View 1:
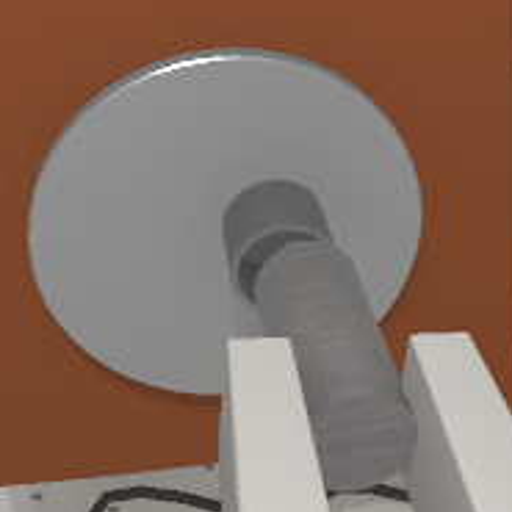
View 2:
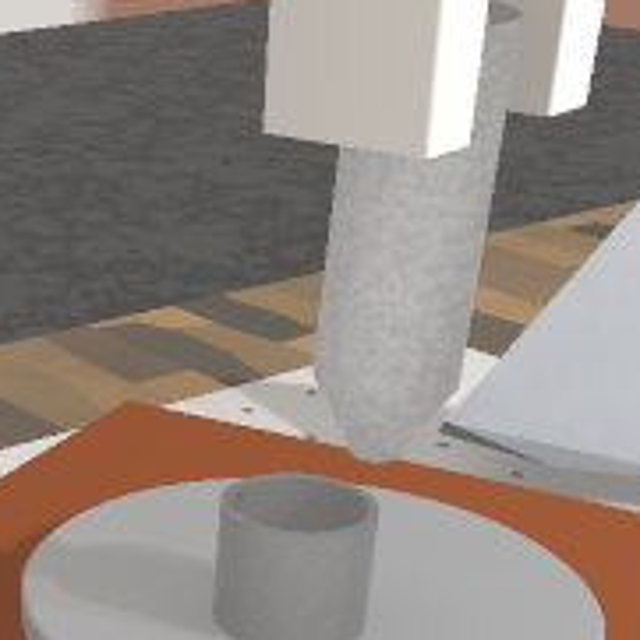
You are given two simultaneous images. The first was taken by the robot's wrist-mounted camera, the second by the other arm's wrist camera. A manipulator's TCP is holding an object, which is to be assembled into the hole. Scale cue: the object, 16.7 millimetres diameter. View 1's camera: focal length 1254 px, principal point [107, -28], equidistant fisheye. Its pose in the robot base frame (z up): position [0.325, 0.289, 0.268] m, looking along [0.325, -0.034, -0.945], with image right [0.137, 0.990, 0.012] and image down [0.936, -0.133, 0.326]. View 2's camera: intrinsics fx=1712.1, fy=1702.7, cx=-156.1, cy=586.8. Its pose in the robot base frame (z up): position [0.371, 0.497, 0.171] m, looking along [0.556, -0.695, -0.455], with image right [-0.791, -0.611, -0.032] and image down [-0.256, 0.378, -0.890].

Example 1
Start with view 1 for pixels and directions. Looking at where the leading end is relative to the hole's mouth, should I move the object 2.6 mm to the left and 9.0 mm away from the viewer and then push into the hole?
Yes. It's already straight, so go ahead.
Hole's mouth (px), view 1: [285, 271]
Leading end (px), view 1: [296, 254]
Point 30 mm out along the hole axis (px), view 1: [310, 371]
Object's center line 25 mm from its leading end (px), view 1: [322, 335]
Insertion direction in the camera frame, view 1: [-0.01, -0.33, 0.95]
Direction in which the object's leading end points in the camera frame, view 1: [-0.03, -0.29, 0.96]
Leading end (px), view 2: [373, 453]
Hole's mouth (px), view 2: [299, 503]
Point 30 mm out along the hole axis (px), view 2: [321, 274]
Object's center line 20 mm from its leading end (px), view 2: [397, 295]
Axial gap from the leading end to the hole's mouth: 9.5 mm
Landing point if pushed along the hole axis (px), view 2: [365, 524]
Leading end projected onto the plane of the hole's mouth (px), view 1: [288, 226]
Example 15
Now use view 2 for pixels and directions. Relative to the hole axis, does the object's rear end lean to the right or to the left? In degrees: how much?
1° right
